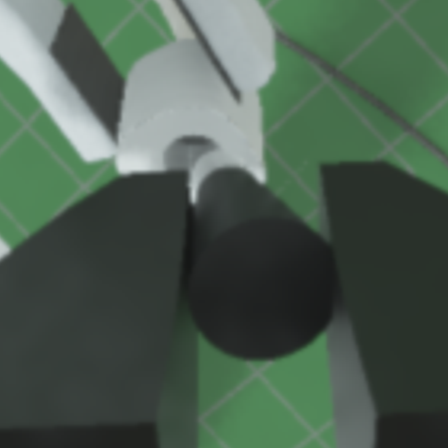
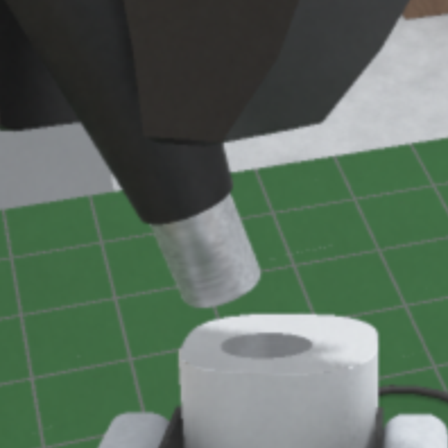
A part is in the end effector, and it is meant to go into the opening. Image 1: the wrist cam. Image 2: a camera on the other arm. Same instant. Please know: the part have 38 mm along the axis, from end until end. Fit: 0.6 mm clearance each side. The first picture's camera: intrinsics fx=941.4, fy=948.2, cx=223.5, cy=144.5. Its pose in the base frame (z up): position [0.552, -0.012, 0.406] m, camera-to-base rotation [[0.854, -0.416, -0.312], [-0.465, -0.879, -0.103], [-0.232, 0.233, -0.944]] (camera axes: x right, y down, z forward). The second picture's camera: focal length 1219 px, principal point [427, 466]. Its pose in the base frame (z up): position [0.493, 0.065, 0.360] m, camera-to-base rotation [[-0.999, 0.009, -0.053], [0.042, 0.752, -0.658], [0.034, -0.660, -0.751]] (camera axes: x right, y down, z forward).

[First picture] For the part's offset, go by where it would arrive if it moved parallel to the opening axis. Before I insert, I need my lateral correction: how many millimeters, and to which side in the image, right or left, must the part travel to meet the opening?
4 mm, left

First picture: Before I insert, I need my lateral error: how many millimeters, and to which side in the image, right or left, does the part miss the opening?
4 mm, right

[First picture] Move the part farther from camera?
Yes

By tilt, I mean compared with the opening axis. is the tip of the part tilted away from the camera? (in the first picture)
yes

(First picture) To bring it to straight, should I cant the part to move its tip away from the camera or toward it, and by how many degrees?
Tip toward the camera, 20°

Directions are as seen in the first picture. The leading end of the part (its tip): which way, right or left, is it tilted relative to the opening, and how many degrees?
Left, 7°
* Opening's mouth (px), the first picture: [193, 159]
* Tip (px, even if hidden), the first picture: [220, 176]
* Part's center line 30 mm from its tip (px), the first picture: [254, 262]
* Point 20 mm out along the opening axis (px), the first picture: [190, 253]
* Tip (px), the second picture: [222, 286]
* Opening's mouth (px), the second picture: [266, 345]
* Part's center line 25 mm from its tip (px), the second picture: [120, 43]
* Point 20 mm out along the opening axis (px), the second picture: [258, 142]
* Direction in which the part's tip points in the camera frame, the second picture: [0.27, 0.78, 0.57]
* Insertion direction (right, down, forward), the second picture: [-0.01, 0.93, 0.37]
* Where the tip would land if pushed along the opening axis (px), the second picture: [225, 343]
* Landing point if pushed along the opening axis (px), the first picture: [220, 151]

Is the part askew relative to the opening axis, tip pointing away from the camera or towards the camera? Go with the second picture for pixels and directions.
Away

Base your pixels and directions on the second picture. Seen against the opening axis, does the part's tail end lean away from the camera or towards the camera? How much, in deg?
Towards, 12 degrees
